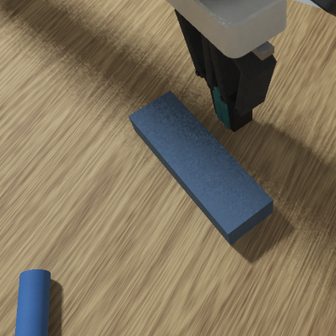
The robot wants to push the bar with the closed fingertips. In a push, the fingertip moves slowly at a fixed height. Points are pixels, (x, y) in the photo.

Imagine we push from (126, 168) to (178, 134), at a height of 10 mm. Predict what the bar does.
It slides, and turns clockwise by about 25° (seen from above).
